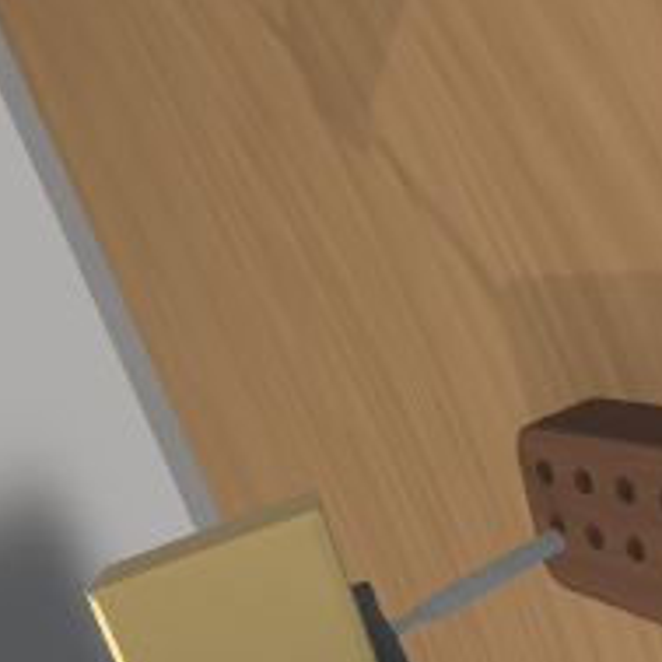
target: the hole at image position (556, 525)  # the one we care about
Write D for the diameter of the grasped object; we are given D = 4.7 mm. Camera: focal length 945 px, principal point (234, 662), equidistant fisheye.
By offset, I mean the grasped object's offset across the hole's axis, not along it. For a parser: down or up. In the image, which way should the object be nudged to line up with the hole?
up
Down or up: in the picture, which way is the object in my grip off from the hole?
down
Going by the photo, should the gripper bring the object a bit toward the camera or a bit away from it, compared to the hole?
A bit away from the camera, 3.6 mm.
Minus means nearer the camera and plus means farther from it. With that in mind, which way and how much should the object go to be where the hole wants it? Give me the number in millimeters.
+3.6 mm
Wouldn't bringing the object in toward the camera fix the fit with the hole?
No
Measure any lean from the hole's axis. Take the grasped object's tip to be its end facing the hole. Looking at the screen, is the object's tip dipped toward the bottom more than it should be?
No
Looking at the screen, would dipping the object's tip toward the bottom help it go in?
Yes
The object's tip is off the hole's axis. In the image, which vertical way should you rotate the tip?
Down
